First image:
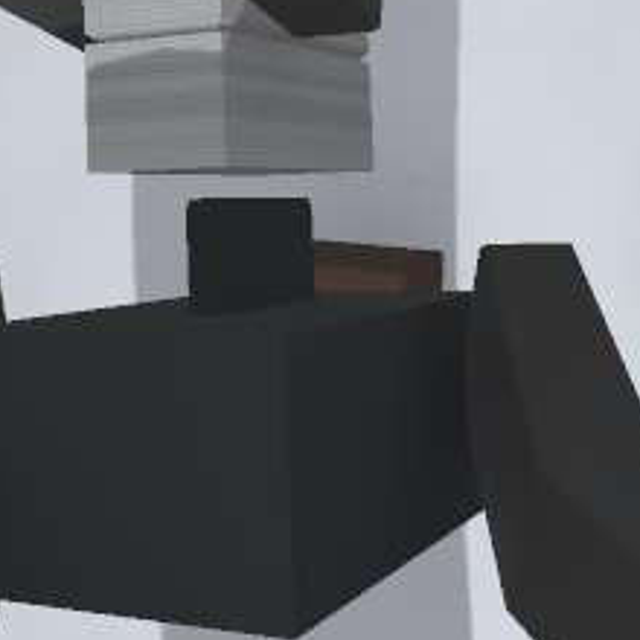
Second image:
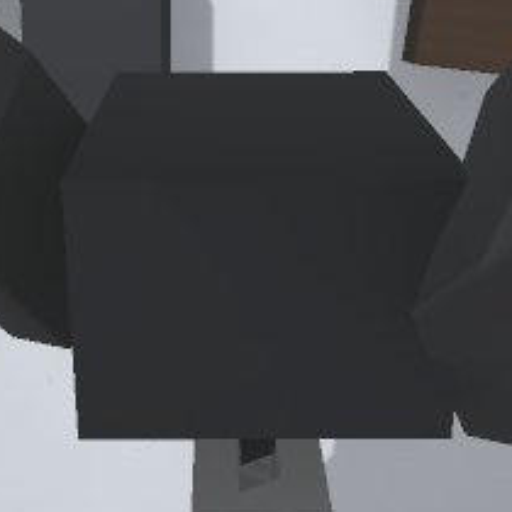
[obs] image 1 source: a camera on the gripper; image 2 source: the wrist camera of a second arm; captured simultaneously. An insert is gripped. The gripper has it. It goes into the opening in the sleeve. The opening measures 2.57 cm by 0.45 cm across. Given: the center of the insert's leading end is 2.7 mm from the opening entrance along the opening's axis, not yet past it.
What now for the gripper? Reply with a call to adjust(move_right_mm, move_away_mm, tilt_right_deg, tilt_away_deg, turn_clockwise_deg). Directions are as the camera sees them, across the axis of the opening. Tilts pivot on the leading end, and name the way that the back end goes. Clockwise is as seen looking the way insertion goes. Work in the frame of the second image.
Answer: adjust(0.3, 0.2, 0, 0, 0)
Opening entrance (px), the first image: (243, 171)
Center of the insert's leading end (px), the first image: (245, 198)
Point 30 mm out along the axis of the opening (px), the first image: (253, 474)
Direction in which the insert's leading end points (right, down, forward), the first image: [-0.03, -1.00, 0.09]
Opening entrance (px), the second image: (256, 439)
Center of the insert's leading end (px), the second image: (254, 418)
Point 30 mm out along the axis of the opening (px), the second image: (261, 177)
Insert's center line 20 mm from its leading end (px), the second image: (256, 247)
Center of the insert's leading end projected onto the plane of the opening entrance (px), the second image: (254, 439)
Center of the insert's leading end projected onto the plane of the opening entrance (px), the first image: (244, 171)
